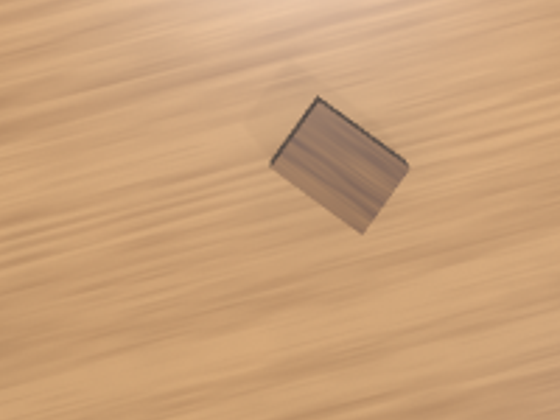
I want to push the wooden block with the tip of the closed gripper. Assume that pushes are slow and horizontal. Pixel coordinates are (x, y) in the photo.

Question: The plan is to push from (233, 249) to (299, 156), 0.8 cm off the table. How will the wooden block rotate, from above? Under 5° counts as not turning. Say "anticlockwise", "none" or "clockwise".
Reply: clockwise
